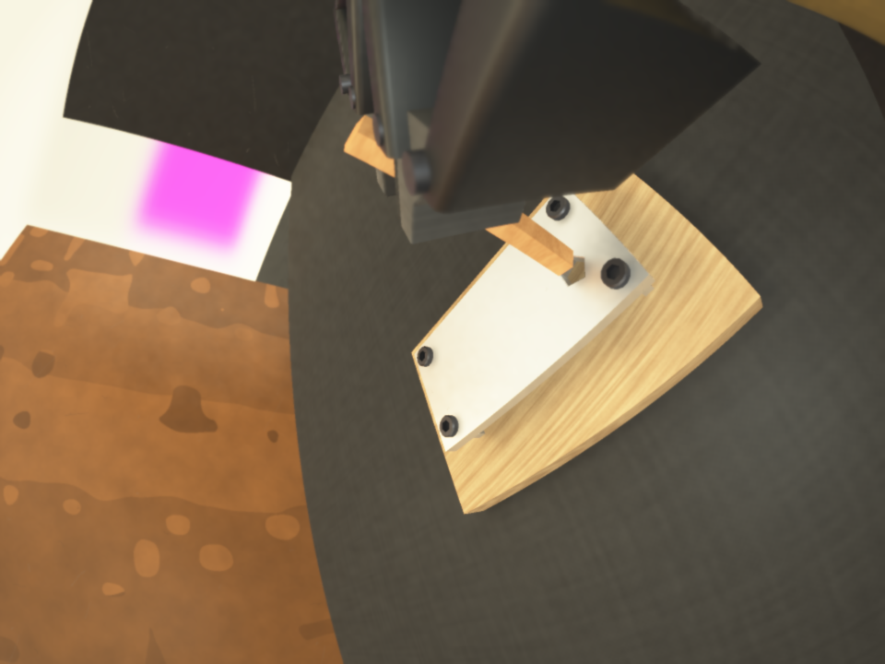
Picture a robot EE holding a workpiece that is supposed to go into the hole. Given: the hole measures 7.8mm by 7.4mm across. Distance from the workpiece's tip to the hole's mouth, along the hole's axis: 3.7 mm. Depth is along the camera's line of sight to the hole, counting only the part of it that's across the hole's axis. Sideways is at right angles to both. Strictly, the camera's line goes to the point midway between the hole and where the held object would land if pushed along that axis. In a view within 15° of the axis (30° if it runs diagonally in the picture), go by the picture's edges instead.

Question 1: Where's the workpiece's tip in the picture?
(562, 261)
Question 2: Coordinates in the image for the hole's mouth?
(572, 269)
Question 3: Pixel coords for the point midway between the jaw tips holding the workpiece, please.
(442, 198)
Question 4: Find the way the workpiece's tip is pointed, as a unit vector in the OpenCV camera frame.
[0.79, 0.30, 0.53]
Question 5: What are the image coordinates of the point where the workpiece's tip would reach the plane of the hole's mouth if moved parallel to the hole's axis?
(571, 266)
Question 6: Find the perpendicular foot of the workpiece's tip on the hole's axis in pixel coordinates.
(564, 264)
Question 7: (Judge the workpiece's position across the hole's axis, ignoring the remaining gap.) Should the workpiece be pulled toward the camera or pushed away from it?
pulled
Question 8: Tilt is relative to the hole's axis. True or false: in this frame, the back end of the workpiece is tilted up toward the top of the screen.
True
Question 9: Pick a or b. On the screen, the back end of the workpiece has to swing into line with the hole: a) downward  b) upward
a
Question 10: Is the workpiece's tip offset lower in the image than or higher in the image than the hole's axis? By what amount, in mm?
0.4 mm higher
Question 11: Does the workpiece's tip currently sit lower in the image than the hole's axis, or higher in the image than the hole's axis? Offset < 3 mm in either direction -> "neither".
neither
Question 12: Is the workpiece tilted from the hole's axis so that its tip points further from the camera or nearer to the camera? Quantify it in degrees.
7° nearer
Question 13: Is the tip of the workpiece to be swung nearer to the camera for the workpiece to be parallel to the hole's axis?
No
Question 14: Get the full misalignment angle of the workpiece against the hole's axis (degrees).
8
